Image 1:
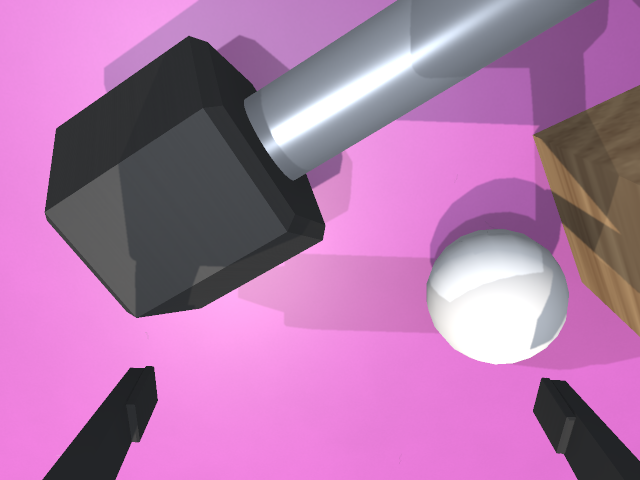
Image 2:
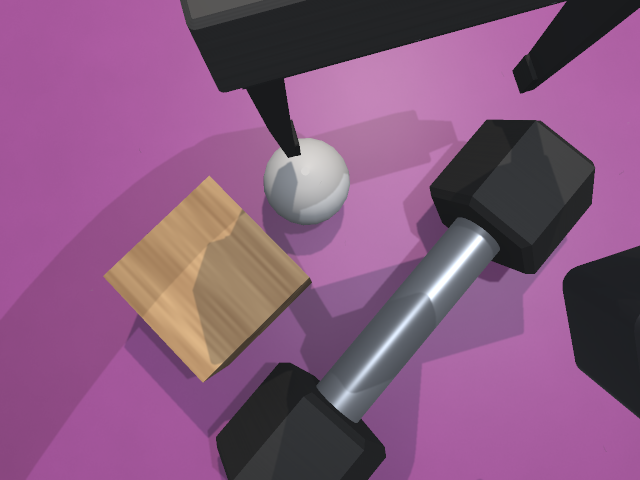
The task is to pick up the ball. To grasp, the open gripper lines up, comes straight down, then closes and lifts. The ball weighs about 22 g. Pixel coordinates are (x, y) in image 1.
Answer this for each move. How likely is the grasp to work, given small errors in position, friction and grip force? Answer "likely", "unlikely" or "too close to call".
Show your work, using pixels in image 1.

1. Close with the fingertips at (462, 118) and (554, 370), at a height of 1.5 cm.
Way in: clear.
The fingers overlap it by 2.5 cm from their tips.
Width at the pads: 3.8 cm
Once gripped, the pads press on it about 20° from head-on.
Weight: about 22 g
Center of mass: (494, 295), 1.0 cm horizontally from the middle of where it's gripped
The pads can hold that.
Answer: likely
